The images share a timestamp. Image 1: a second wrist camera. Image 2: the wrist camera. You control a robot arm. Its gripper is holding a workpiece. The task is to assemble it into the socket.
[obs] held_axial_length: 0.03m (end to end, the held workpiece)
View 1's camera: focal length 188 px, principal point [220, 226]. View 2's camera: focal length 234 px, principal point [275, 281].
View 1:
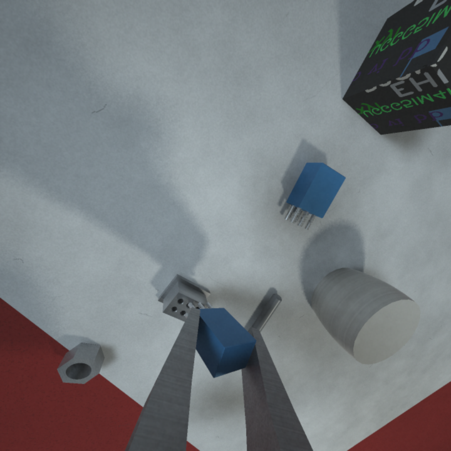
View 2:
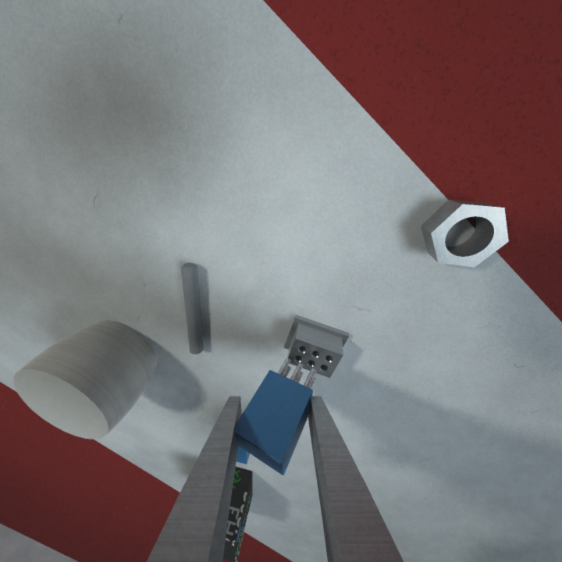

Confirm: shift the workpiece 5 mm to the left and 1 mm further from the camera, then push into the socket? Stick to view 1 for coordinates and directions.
Not yet. Swing the workpiece's back end 20.5° to the left, pivoting on its leading end. Twist it 15.7° clockwise, as seen from its back end. Then make that move, and push it straight in.
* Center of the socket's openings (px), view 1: [186, 309]
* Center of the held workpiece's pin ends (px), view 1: [197, 309]
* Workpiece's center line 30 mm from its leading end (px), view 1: [236, 357]
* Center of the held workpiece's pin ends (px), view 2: [300, 368]
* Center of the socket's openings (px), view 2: [313, 358]
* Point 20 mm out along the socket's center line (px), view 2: [309, 407]
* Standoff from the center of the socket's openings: 2 mm
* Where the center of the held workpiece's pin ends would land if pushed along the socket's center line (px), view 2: [301, 363]
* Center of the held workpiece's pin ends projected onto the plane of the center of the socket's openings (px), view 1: [196, 305]
